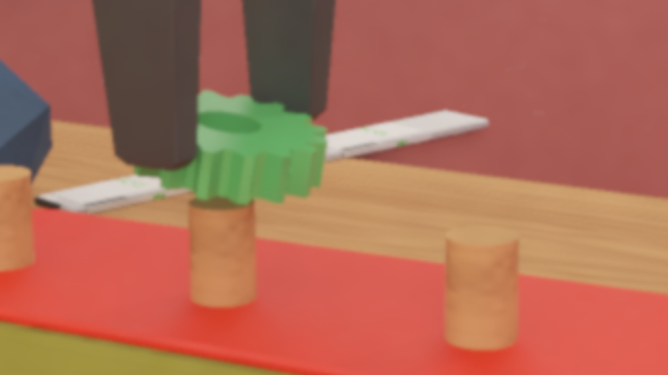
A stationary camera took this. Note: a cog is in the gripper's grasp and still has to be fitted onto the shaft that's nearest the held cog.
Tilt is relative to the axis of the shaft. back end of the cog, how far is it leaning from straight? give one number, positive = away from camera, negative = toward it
-5°
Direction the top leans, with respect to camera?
Toward the camera.
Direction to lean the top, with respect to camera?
Away from the camera.
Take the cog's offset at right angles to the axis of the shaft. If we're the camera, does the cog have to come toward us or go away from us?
toward us
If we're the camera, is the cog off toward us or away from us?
away from us
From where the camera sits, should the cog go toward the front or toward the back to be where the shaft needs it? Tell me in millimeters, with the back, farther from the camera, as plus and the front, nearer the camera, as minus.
-3.3 mm
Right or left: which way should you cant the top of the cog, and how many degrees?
Left, 9 degrees
